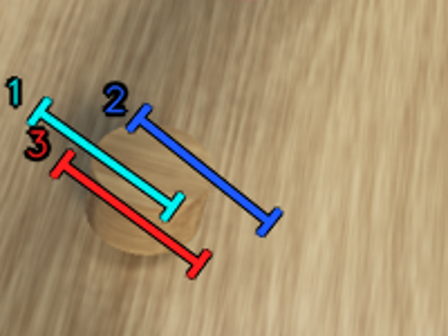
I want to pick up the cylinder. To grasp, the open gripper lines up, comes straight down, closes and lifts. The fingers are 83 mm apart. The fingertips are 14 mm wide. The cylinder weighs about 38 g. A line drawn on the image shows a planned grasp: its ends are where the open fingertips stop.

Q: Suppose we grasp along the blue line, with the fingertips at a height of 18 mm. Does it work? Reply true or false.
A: false
